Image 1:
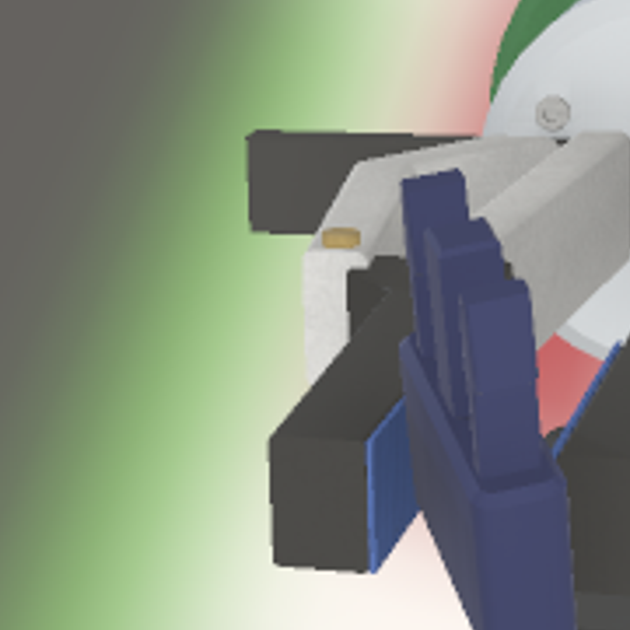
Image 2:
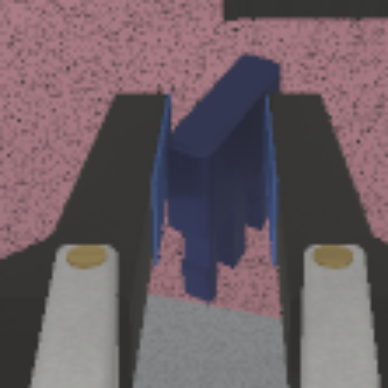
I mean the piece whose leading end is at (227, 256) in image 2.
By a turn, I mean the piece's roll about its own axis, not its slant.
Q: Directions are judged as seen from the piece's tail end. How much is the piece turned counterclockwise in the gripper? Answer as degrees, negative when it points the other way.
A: -28

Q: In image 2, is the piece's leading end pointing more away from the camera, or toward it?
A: away
